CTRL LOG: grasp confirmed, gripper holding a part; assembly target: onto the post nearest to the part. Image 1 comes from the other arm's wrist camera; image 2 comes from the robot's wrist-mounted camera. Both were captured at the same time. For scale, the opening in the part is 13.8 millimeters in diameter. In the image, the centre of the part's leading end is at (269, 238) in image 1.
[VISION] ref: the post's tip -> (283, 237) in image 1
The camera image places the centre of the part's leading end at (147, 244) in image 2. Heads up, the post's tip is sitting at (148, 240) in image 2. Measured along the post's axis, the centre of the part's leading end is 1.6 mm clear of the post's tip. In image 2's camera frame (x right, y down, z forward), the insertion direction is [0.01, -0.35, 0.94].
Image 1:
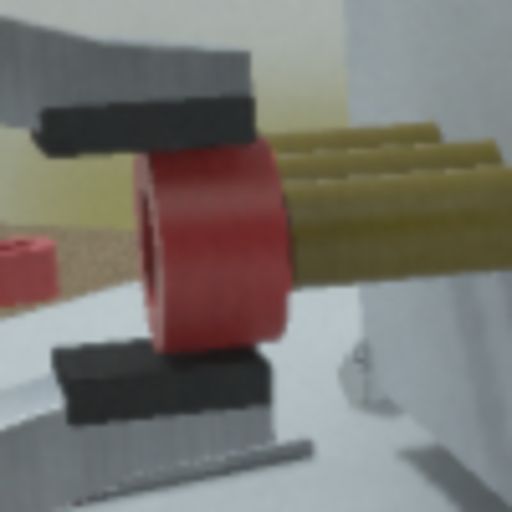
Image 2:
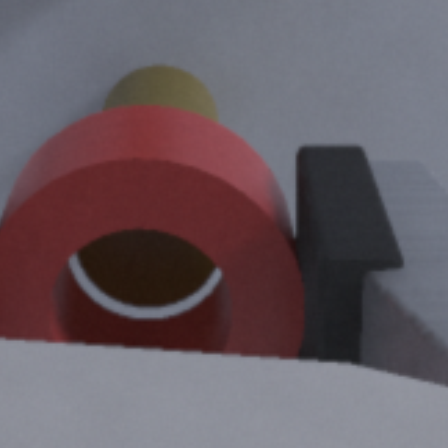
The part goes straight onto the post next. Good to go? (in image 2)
Yes. It's lined up and straight, so slide it straight on.
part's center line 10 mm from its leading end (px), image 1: (185, 245)
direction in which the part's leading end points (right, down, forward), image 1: [0.97, -0.10, 0.24]
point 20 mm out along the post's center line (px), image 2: (138, 341)
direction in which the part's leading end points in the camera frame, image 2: [0.01, -0.35, 0.94]
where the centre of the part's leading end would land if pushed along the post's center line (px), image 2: (148, 237)
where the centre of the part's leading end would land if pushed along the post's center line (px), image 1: (282, 237)
